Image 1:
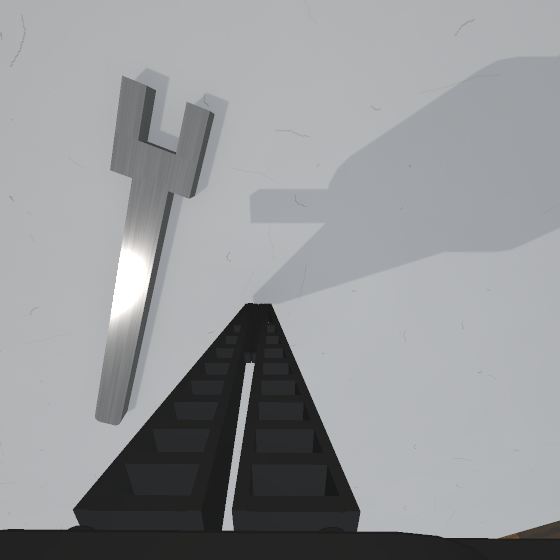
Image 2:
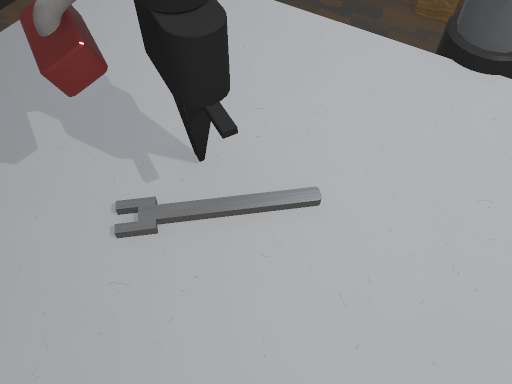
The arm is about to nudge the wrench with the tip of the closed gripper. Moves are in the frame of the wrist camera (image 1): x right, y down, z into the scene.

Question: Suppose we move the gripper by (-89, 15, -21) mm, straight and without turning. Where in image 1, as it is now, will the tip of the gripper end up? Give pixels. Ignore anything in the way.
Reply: (17, 354)

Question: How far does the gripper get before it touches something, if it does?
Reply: All the way

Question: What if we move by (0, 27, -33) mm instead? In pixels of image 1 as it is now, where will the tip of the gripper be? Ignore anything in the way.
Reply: (251, 399)
